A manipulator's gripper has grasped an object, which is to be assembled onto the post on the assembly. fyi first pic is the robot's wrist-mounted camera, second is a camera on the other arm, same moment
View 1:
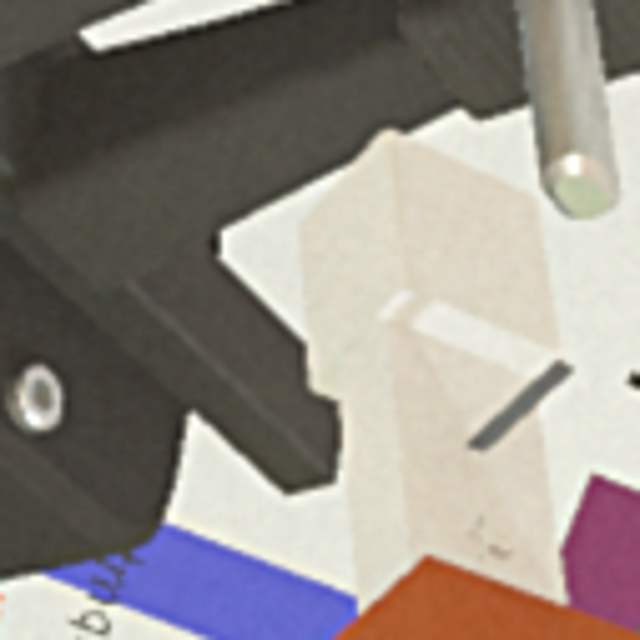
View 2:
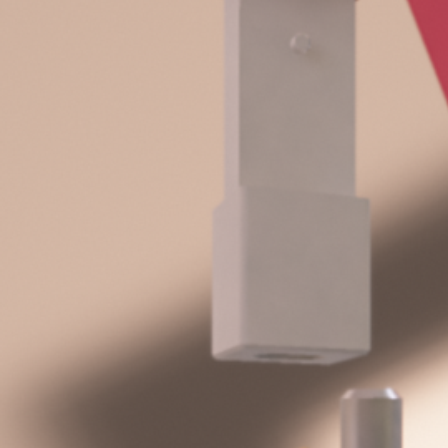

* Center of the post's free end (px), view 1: [582, 197]
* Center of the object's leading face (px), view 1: [417, 209]
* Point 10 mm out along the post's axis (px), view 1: [600, 330]
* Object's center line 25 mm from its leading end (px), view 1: [459, 572]
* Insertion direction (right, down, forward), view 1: [-0.05, -0.77, 0.64]
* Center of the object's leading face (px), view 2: [289, 356]
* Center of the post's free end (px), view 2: [371, 390]
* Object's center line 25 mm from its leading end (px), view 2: [289, 40]
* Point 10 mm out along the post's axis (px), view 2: [370, 272]
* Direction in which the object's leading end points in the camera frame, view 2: [0.00, 1.00, 0.00]
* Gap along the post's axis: 2 mm
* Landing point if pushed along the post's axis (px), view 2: [289, 385]
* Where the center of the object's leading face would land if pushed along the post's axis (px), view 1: [415, 180]
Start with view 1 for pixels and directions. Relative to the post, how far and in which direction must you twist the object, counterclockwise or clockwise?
Twist it 23° clockwise.
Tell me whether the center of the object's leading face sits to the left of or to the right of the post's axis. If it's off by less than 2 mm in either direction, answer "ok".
Left
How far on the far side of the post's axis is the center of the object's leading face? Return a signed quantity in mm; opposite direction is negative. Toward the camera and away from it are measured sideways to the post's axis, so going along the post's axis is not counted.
-3
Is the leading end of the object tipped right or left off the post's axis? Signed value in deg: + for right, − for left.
-1
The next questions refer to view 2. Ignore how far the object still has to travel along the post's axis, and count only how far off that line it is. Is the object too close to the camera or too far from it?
Too close
